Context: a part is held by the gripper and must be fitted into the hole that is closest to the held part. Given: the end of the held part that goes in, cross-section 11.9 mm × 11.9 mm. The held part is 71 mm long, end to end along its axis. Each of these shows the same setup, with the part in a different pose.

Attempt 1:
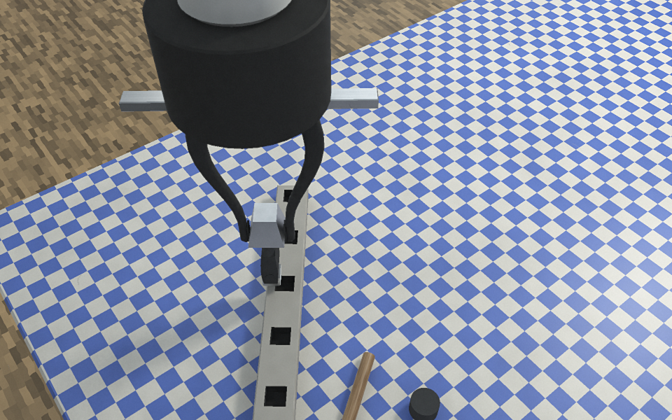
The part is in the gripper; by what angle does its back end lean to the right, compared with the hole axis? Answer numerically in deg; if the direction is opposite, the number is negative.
0.5

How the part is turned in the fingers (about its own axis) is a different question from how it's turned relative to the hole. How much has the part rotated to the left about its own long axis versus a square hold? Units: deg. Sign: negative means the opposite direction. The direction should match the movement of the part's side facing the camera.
0.0

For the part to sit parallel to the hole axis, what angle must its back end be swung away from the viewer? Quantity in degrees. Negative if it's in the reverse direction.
0.5

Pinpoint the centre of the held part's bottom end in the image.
[272, 280]

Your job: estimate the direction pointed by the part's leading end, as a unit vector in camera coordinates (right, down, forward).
[-0.01, 0.66, 0.75]

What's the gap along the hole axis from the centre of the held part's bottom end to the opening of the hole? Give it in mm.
2 mm

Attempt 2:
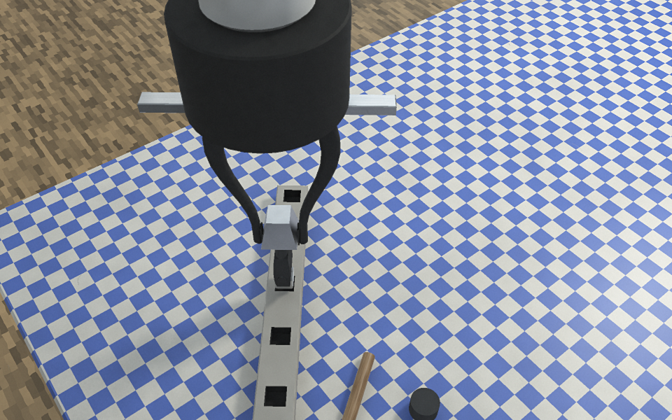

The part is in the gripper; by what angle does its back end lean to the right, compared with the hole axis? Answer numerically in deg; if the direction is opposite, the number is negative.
0.1

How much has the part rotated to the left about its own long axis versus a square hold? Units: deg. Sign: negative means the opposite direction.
0.0

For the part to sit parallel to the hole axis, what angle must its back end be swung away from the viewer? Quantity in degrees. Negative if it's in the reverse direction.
-0.4

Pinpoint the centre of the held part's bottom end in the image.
[285, 283]

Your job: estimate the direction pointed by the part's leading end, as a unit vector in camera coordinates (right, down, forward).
[0.00, 0.67, 0.74]

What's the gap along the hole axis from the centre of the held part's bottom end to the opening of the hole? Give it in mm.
0 mm

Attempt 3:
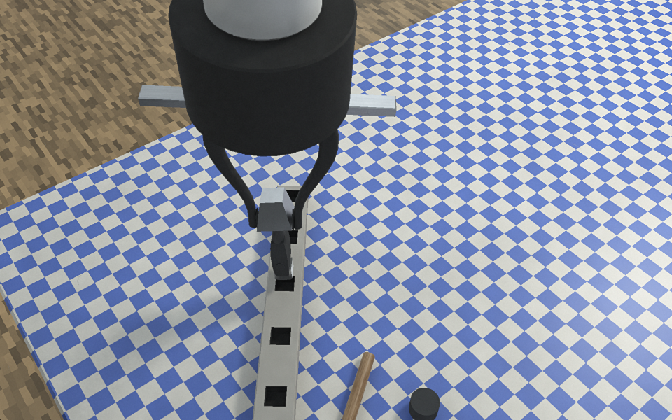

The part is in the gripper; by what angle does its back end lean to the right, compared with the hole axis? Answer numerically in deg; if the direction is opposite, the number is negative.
-2.5

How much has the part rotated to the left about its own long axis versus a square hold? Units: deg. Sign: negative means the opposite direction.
0.7

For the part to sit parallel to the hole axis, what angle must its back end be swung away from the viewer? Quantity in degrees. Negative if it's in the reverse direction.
-8.6

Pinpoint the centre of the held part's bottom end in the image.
[284, 275]

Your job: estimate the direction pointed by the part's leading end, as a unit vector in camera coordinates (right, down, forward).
[0.06, 0.76, 0.64]

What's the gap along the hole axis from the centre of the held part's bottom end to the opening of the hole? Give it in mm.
1 mm

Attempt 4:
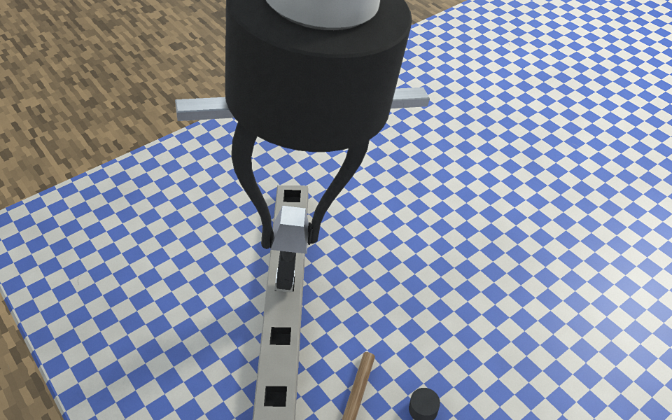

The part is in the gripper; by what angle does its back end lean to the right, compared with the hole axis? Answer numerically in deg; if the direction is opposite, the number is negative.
7.7

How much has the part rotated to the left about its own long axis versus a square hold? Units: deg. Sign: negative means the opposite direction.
17.0

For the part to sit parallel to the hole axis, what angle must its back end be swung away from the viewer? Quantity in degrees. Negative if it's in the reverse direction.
-0.4

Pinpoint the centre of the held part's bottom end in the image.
[283, 286]

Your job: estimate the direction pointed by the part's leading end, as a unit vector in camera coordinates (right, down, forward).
[-0.13, 0.68, 0.72]

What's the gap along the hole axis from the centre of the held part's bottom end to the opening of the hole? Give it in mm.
2 mm

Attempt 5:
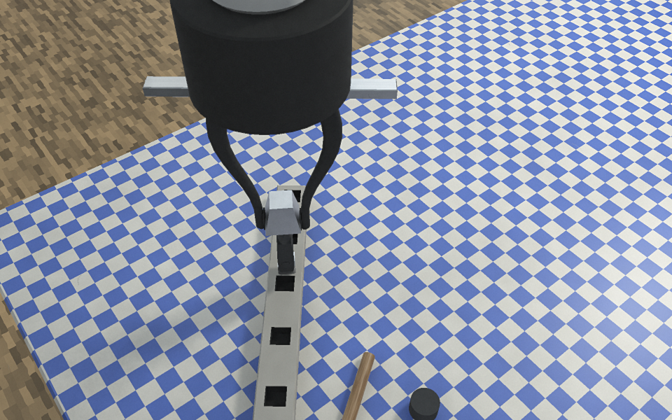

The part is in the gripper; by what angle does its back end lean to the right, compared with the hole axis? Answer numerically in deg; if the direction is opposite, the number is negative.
0.0

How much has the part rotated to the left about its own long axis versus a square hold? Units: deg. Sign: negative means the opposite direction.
-6.1

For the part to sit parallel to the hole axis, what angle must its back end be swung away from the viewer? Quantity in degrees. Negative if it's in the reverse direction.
0.0

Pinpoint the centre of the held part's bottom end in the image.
[287, 269]

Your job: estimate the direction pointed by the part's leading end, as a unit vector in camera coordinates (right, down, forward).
[0.00, 0.67, 0.75]

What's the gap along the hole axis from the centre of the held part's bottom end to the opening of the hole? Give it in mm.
2 mm

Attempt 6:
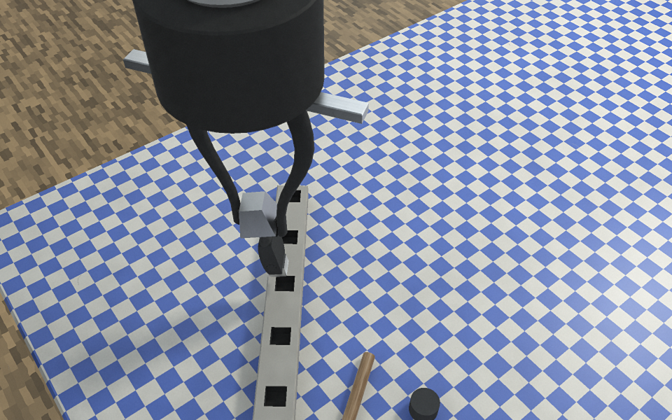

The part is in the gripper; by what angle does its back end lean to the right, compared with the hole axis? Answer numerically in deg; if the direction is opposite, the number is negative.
-10.0

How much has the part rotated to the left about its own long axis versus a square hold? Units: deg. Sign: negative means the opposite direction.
-16.9

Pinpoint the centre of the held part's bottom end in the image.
[280, 271]

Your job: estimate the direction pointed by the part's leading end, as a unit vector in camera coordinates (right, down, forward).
[0.17, 0.66, 0.74]

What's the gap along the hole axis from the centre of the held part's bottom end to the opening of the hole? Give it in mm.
10 mm

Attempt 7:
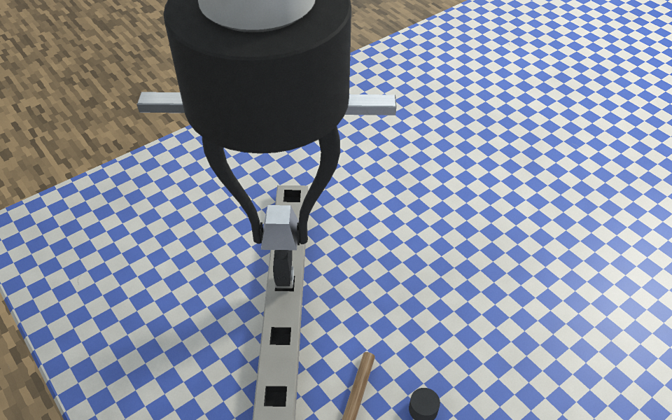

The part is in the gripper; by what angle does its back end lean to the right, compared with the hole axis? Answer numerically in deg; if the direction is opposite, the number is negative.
0.0

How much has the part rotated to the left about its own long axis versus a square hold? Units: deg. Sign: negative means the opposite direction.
0.0

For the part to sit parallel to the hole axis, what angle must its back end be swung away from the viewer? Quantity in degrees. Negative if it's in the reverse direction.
0.0

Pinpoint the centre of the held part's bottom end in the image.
[284, 283]

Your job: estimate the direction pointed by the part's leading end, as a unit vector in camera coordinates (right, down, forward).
[0.00, 0.67, 0.75]

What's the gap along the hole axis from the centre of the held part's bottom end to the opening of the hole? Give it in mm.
0 mm

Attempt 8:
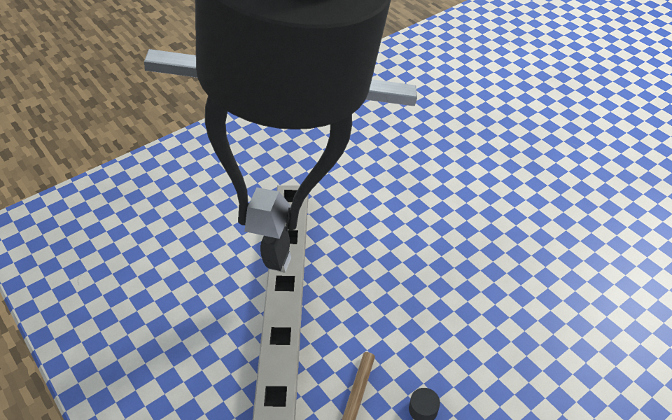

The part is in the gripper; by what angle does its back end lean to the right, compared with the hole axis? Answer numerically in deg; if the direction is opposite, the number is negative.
-4.7

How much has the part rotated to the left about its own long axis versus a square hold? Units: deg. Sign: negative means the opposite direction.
14.8

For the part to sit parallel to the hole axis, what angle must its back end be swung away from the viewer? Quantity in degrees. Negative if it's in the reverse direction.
3.7

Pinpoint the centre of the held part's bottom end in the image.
[280, 265]

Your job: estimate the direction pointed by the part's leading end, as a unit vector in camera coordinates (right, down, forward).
[0.07, 0.61, 0.79]

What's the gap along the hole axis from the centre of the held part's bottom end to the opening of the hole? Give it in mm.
20 mm
